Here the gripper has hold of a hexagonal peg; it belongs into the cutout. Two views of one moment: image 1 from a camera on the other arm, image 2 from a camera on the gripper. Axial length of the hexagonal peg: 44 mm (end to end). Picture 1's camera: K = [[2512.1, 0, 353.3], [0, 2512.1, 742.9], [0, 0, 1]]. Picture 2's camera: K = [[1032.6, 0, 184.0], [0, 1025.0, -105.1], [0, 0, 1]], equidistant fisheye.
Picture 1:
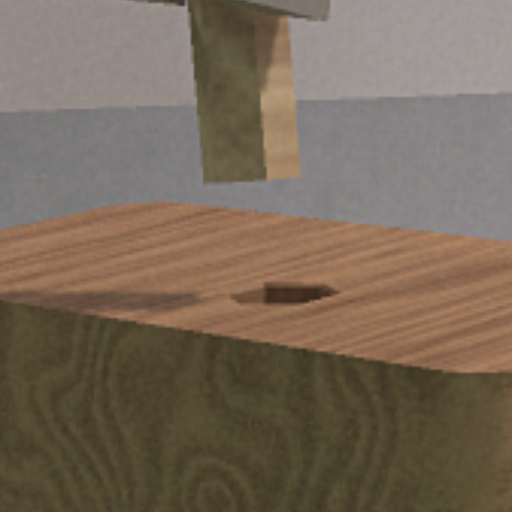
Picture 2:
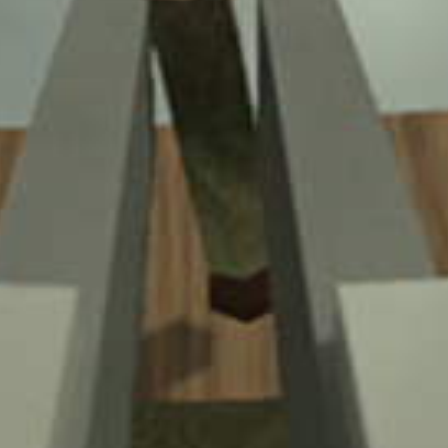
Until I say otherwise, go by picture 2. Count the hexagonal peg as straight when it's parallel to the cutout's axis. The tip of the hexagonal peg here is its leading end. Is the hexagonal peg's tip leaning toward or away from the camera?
It's leaning toward the camera.
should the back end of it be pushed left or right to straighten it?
right
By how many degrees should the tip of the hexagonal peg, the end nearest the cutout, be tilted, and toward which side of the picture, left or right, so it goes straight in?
7.1° to the left
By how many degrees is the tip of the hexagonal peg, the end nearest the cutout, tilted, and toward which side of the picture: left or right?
7.1° to the right
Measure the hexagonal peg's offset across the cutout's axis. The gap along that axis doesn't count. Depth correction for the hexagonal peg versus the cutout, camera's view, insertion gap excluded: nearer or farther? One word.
farther
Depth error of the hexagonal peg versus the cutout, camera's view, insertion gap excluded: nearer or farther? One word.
nearer
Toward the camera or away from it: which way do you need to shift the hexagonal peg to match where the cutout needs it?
Away
